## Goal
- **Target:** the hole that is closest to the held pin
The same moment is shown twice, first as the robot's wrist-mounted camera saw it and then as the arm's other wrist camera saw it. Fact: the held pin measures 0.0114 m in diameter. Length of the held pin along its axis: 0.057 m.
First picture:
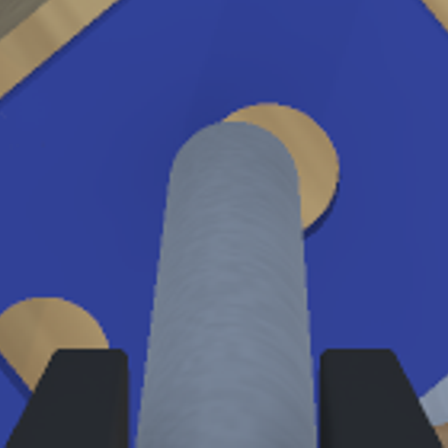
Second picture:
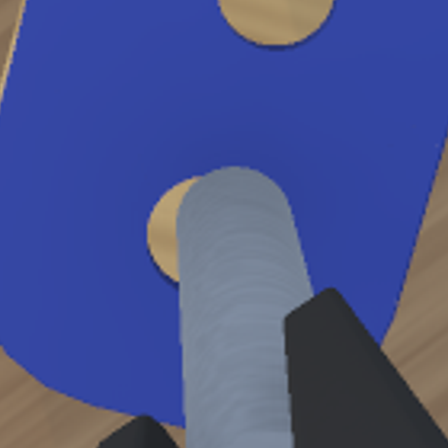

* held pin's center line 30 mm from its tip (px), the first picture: x=229, y=362
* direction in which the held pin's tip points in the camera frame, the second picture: [-0.01, -0.11, 0.99]
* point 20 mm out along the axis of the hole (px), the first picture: x=272, y=277
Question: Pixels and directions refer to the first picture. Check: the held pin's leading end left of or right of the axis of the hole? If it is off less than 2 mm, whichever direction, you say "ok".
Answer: left
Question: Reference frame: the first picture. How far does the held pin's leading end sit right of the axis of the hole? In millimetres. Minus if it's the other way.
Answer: -3.0
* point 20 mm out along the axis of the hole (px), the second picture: x=219, y=318
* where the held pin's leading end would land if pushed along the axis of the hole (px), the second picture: x=233, y=218
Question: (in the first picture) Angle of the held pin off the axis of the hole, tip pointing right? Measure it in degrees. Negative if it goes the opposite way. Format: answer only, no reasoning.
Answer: 0
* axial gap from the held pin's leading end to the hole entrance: 1.5 mm
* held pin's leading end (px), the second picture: x=234, y=223
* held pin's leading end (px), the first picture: x=234, y=186
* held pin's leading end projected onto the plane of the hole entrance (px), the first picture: x=234, y=179
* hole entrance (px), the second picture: x=210, y=237
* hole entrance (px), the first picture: x=268, y=176
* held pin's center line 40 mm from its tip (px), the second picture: x=261, y=400
